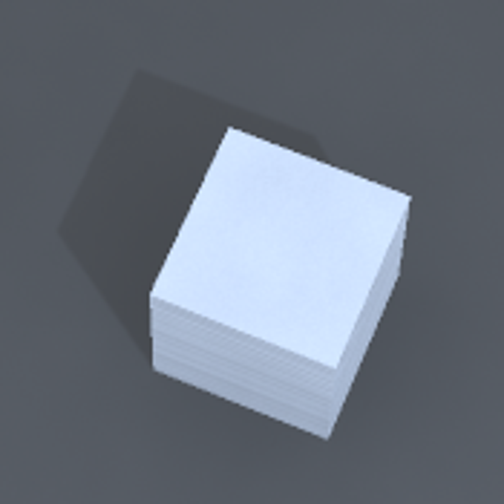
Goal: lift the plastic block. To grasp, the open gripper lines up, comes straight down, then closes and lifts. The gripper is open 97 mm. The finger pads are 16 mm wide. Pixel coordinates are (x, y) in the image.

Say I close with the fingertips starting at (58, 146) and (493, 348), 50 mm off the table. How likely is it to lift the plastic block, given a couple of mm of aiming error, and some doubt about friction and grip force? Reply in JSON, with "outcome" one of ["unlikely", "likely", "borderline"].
{"outcome": "unlikely"}
